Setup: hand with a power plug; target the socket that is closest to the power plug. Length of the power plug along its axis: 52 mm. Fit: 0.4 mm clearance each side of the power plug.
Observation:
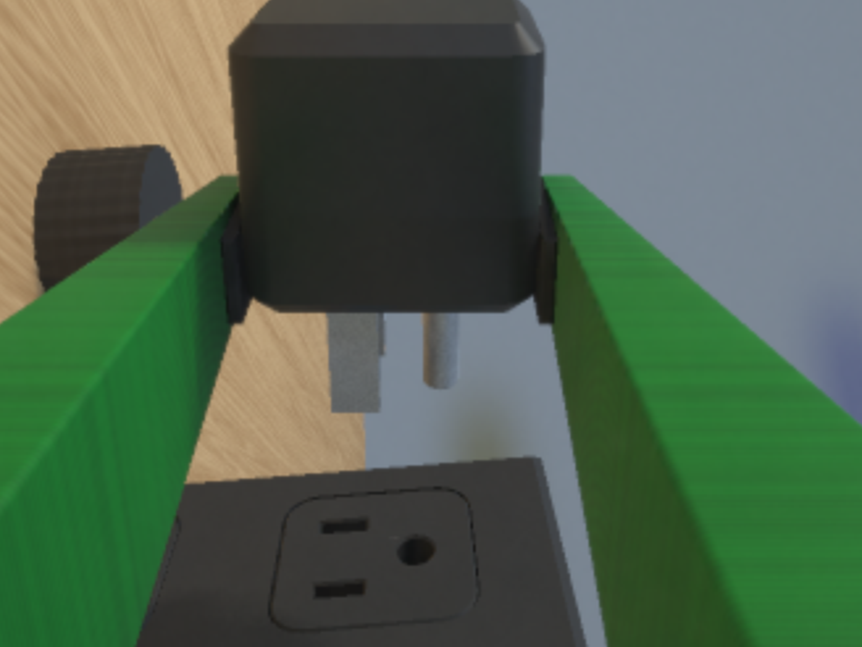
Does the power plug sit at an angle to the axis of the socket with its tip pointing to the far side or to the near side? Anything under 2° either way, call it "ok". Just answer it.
Far side

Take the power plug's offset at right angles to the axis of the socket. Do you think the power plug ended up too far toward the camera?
Yes

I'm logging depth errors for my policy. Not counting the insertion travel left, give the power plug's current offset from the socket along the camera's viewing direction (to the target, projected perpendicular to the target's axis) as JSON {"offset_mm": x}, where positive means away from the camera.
{"offset_mm": -2}

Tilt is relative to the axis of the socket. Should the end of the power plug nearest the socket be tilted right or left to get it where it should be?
right

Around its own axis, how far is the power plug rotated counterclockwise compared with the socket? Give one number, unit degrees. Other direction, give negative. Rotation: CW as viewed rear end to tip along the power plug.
-2.5

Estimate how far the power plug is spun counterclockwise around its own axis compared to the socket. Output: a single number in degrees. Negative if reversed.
-2.5

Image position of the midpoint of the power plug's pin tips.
(397, 381)

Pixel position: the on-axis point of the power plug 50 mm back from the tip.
(390, 22)

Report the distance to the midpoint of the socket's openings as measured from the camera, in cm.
14.8 cm

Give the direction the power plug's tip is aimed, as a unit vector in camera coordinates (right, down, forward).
[0.00, 0.94, 0.34]

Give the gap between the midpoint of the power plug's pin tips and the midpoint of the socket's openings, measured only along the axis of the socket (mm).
30 mm

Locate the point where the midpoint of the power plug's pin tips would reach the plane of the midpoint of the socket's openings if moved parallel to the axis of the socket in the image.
(412, 560)

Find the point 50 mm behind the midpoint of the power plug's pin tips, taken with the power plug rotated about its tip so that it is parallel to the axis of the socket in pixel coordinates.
(367, 18)
